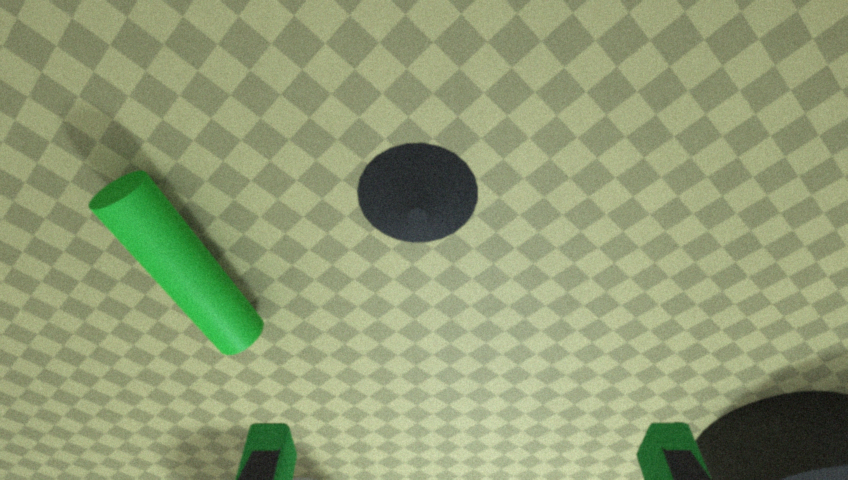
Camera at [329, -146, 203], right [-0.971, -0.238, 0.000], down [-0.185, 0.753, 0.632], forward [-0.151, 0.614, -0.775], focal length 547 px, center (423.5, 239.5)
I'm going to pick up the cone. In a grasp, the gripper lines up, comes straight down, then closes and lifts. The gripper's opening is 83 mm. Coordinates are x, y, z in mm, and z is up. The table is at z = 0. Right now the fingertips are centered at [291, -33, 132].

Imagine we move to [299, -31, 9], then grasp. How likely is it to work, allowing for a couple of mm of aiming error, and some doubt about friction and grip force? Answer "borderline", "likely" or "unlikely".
unlikely

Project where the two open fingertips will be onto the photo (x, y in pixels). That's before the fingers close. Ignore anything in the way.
[327, 167] and [528, 167]

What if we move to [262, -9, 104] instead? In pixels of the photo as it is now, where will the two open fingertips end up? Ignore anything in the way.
[394, 409] and [659, 408]

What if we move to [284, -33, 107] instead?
[333, 360] and [634, 359]

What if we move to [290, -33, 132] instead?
[296, 439] and [644, 439]

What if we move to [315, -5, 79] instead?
[241, 329] and [486, 329]

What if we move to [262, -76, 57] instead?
[447, 151] and [720, 150]
